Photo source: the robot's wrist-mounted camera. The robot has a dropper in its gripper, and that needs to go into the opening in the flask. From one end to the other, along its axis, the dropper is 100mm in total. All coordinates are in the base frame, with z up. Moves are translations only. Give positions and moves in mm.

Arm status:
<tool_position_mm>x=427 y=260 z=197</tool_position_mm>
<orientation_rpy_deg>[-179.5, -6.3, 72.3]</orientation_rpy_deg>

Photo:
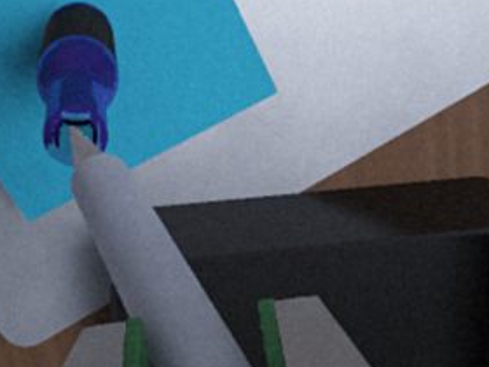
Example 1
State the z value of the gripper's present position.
197 mm

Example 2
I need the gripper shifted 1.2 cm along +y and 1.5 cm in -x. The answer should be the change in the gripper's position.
x=-15 y=12 z=0
